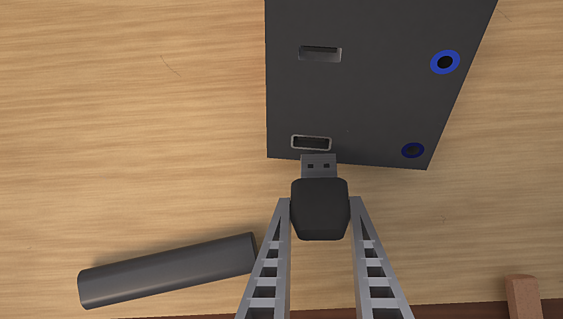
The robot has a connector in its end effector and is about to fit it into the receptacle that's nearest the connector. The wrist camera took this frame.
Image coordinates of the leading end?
(318, 157)
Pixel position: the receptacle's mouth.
(311, 142)
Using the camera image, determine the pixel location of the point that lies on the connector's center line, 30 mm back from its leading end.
(320, 233)
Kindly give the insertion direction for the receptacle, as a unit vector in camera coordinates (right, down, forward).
[0.09, -0.72, 0.69]
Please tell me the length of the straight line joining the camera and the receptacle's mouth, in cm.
14.0 cm
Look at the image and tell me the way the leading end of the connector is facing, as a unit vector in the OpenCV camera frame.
[0.04, -0.74, 0.67]
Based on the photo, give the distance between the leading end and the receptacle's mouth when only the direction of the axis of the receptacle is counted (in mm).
6 mm
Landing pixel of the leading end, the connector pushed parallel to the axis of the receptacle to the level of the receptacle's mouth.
(318, 145)
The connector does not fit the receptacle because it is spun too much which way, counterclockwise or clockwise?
counterclockwise
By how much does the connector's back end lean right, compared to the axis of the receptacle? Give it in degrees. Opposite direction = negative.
3
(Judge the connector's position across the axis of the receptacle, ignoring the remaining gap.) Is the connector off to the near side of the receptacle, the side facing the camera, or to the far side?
far
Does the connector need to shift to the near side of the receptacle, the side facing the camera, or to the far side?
near
